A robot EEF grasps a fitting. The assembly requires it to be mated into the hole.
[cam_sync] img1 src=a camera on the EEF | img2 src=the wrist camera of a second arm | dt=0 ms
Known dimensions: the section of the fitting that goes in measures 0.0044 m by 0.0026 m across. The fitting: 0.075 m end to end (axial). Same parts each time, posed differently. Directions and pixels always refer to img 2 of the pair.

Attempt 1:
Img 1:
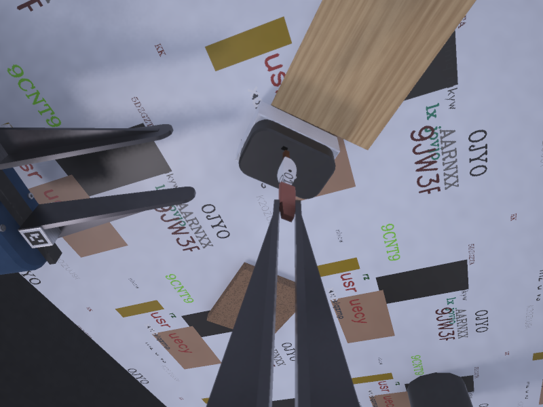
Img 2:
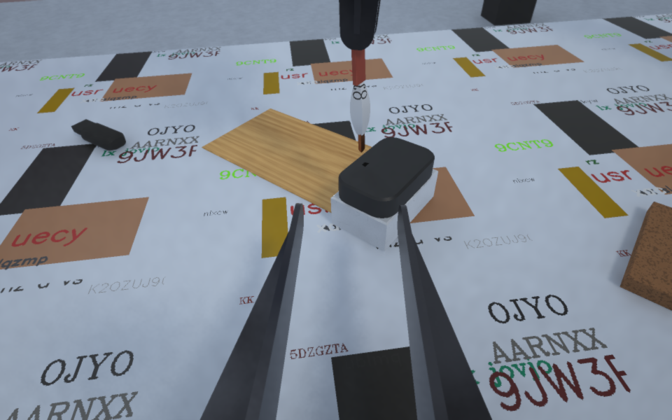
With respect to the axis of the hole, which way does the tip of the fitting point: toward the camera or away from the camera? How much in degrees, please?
toward, 1 degree
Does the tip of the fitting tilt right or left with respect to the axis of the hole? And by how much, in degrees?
right, 3 degrees
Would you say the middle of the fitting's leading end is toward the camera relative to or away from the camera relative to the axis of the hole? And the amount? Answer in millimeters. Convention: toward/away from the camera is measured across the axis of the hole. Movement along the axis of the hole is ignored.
away, 1.6 mm
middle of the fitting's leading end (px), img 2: (361, 151)
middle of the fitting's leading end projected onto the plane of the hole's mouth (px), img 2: (361, 162)
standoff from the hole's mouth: 8.5 mm

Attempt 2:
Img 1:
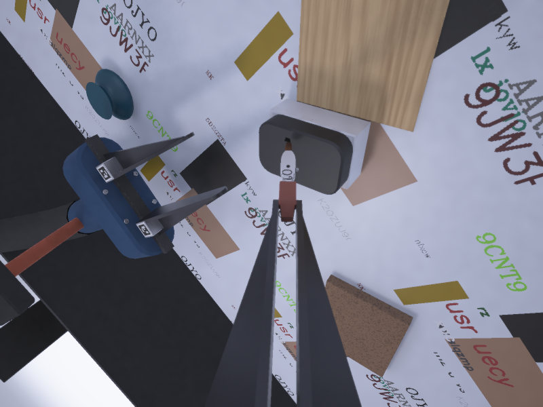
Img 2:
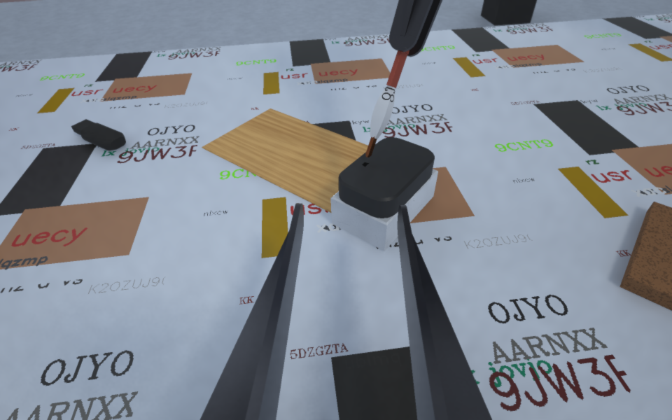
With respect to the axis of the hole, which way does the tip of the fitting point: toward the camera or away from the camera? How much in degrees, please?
toward, 27 degrees
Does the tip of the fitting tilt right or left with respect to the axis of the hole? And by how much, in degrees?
left, 16 degrees
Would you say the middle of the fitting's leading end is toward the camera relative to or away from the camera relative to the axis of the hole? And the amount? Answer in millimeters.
away, 2.7 mm
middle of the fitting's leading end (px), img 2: (367, 157)
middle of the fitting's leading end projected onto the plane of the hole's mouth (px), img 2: (367, 161)
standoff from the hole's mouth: 3.5 mm

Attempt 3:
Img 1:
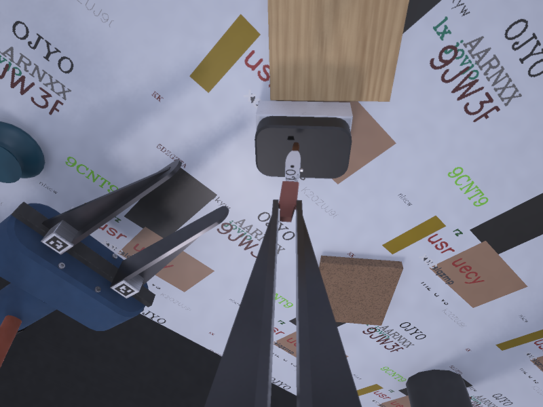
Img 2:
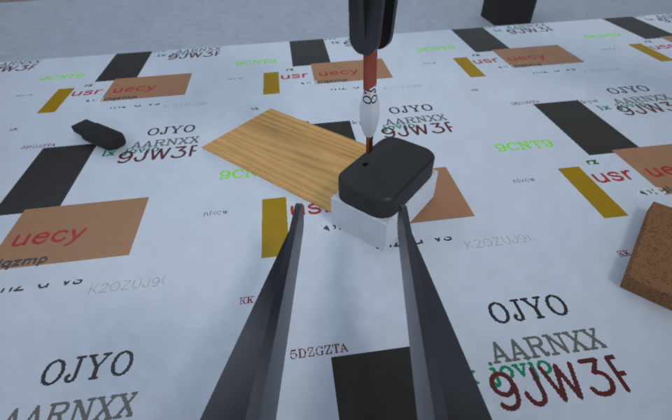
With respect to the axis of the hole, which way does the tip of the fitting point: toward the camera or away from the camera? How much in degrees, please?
away, 2 degrees
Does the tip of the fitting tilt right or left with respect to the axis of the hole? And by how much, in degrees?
right, 1 degree
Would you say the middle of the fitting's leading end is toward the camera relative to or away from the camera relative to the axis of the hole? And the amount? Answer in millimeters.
away, 3.2 mm
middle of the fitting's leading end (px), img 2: (368, 153)
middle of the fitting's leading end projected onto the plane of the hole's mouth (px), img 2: (368, 161)
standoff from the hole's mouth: 6.4 mm

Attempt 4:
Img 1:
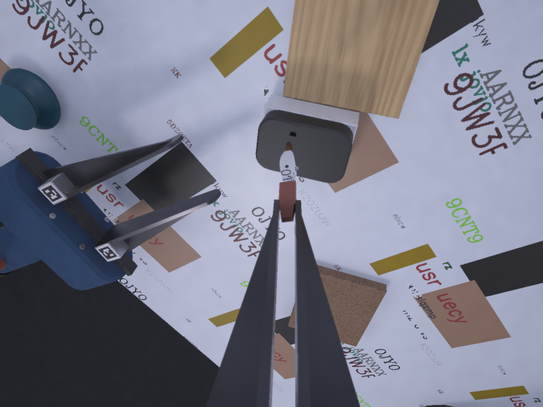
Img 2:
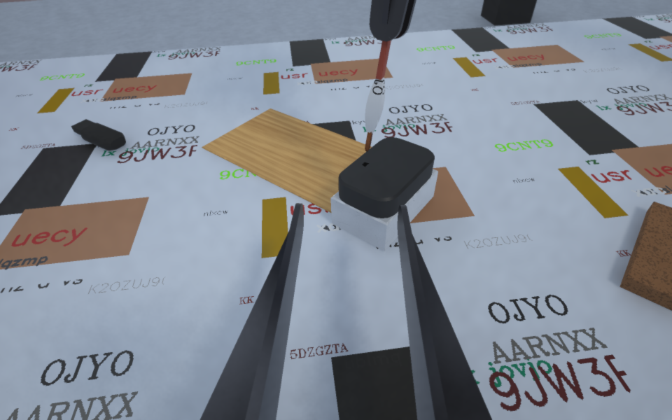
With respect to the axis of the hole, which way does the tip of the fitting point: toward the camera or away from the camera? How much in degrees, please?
toward, 8 degrees
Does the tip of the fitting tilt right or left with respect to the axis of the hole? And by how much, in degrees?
left, 7 degrees
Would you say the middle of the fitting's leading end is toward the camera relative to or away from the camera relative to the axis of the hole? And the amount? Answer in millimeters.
toward, 1.3 mm
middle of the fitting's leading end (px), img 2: (366, 150)
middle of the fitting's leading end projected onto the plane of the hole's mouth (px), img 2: (366, 165)
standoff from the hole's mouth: 11.0 mm

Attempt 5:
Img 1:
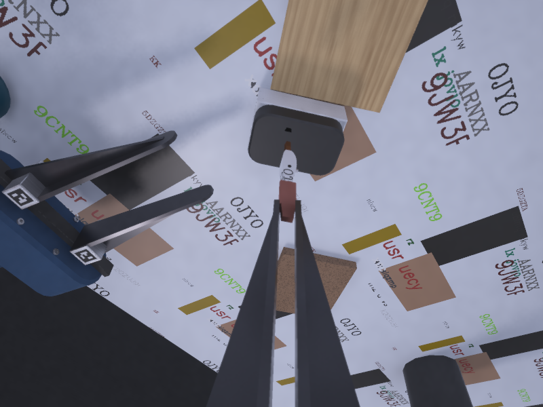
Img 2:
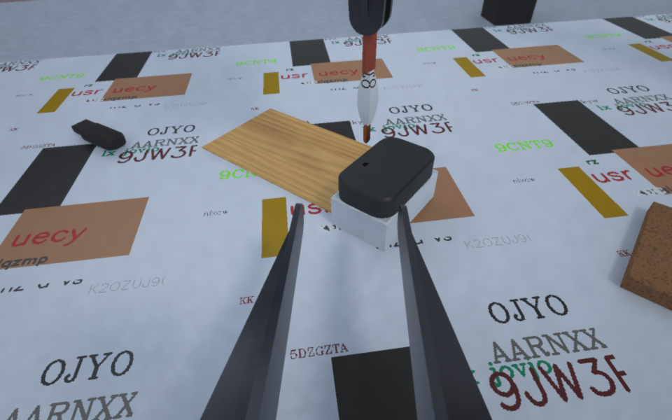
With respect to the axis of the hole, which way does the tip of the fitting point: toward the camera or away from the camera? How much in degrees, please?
toward, 1 degree
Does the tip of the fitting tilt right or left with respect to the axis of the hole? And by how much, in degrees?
0 degrees
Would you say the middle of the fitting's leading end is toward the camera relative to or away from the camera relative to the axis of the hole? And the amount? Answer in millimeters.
toward, 0.1 mm
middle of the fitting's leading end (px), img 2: (366, 142)
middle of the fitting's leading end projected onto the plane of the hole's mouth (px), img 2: (365, 164)
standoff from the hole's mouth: 16.2 mm
